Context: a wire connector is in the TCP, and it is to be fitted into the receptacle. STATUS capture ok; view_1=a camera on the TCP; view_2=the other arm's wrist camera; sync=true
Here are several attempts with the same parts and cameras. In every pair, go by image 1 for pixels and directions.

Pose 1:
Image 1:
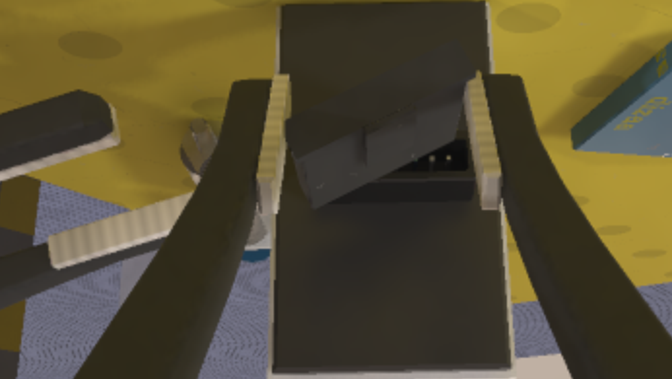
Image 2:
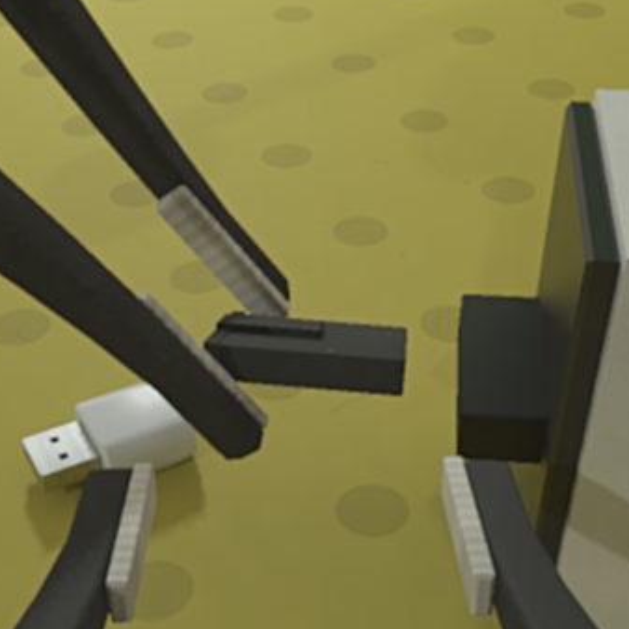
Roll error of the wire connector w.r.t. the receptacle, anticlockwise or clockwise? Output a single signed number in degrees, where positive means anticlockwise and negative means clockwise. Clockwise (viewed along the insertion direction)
26

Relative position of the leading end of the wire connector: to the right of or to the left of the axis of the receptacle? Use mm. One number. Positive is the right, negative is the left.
-2.2

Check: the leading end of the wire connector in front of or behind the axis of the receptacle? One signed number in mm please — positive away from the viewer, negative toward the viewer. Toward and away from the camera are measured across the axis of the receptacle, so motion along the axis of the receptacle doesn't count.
-3.9

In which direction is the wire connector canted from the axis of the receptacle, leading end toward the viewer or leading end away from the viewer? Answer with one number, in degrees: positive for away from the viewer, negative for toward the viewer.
2
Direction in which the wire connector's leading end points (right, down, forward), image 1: [0.00, 0.36, 0.93]

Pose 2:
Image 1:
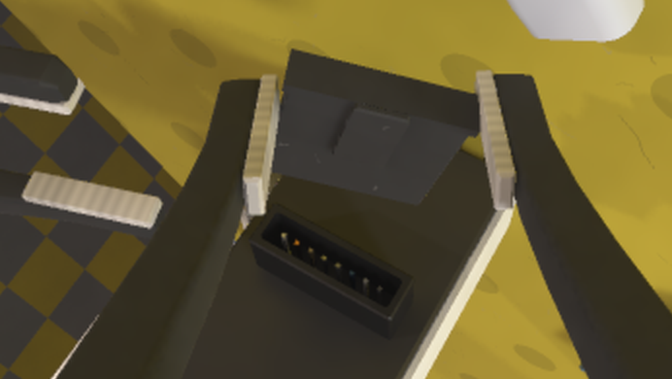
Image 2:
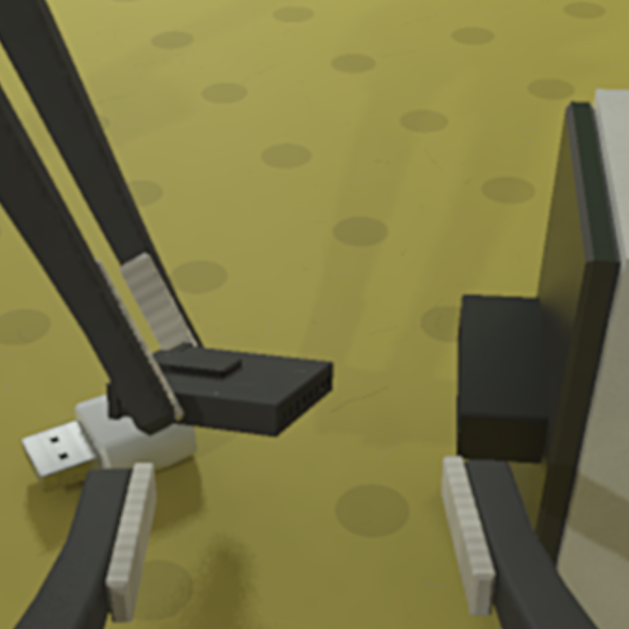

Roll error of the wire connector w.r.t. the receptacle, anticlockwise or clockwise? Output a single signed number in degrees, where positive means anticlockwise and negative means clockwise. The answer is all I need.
22

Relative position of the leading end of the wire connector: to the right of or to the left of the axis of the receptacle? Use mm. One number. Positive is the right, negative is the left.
3.9

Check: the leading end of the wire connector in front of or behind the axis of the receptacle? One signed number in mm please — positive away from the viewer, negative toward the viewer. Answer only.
5.3

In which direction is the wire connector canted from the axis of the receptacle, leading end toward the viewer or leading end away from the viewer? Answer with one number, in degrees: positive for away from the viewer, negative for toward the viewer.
3
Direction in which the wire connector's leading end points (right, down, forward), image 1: [-0.24, 0.47, 0.85]

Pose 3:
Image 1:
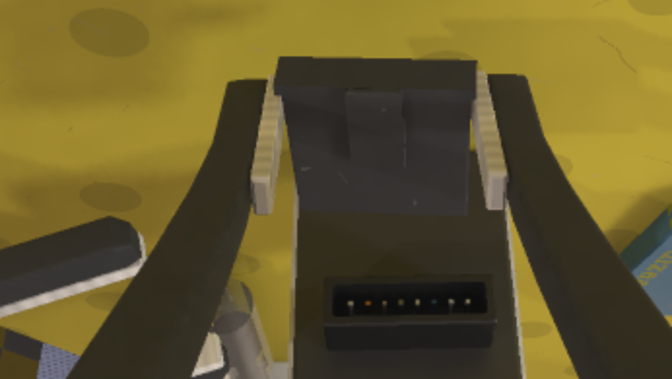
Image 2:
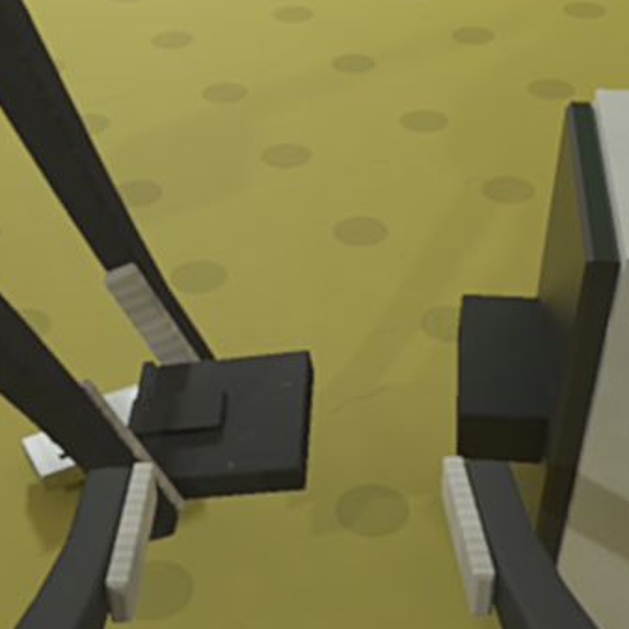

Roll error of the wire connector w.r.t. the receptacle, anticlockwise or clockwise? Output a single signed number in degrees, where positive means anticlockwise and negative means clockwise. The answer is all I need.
-5

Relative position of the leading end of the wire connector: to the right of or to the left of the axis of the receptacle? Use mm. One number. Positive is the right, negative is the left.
-4.6

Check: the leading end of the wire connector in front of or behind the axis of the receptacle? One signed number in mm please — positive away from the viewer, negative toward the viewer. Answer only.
7.0

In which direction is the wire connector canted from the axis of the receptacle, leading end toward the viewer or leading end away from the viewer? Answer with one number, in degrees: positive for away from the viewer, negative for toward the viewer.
-10
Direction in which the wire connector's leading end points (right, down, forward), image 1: [0.04, 0.69, 0.72]
